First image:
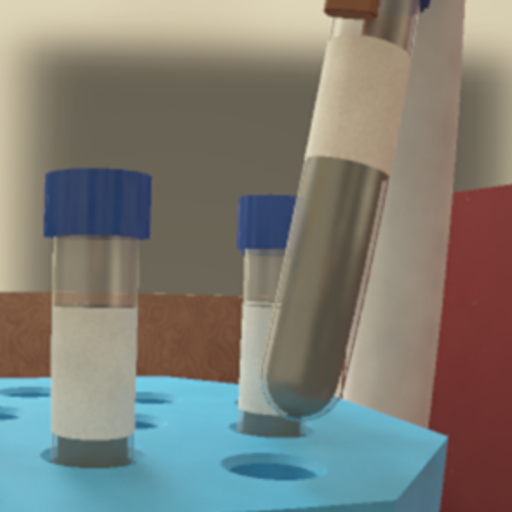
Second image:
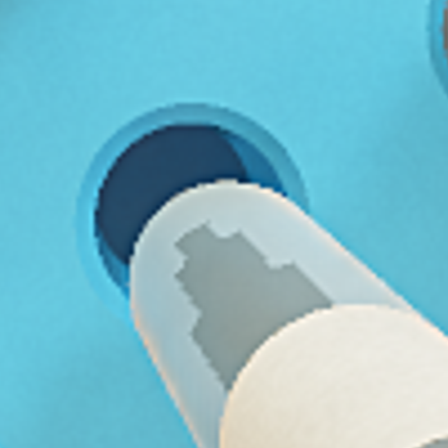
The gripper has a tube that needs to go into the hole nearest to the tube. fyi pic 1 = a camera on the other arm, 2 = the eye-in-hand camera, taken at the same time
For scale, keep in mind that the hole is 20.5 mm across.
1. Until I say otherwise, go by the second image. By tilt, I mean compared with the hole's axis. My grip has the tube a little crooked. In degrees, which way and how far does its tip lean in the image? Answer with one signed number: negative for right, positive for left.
6°

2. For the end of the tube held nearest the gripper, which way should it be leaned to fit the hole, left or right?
left

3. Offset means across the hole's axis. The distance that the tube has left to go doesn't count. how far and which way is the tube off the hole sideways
1.4 mm right

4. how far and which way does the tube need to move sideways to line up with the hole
1.4 mm left

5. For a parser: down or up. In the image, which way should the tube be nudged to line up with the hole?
up

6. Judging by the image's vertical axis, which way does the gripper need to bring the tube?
Up

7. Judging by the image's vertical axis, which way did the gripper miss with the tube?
Down

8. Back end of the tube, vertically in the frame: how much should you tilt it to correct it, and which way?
8°, up

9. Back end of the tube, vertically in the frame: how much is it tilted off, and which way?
8°, down
